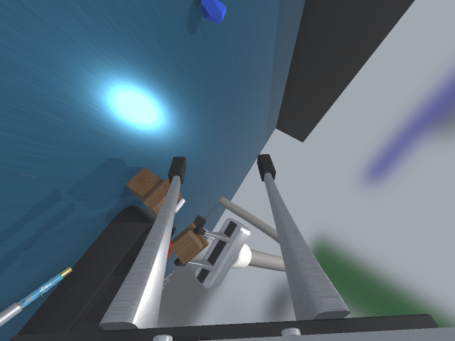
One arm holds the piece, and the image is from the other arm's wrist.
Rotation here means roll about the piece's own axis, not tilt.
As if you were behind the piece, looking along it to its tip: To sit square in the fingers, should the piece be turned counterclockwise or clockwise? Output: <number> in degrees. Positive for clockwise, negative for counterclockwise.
19

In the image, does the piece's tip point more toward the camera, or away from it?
Toward
